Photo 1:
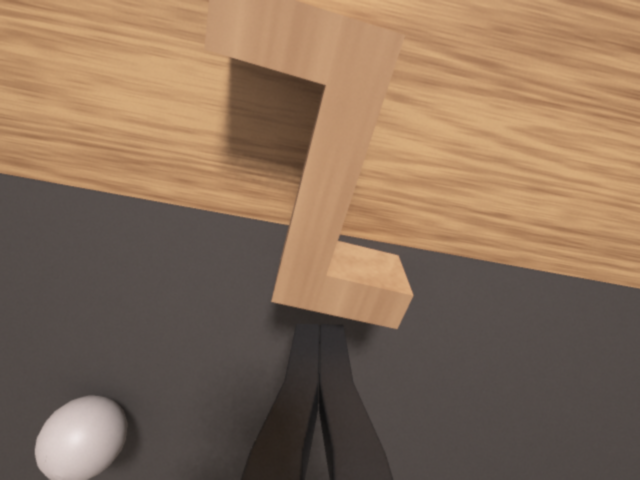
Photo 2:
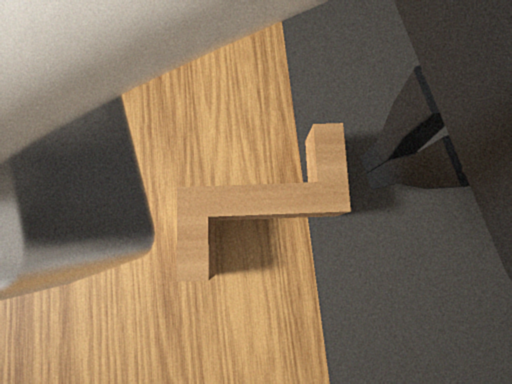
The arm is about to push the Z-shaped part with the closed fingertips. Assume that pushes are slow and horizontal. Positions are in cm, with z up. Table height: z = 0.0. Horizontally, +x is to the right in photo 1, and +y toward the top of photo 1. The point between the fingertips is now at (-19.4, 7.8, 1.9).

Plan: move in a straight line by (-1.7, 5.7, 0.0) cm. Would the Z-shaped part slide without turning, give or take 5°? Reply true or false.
false
